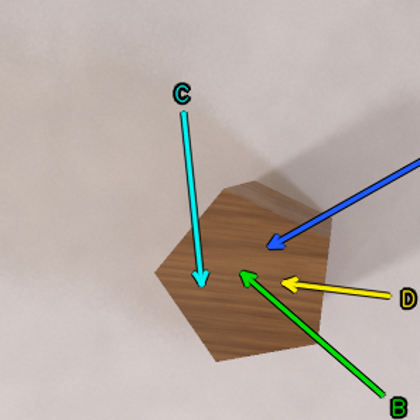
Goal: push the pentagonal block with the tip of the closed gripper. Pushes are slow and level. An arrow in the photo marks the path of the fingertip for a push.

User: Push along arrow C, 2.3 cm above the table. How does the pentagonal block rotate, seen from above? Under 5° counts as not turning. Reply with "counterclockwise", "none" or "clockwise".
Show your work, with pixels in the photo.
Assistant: The push goes from [183, 113] to [201, 284].
In the photo, it goes mostly down.
The center of mass is at [261, 265].
The push's line passes left of the center of mass.
Pushing down, left of the center of mass, turns it counterclockwise.
Answer: counterclockwise
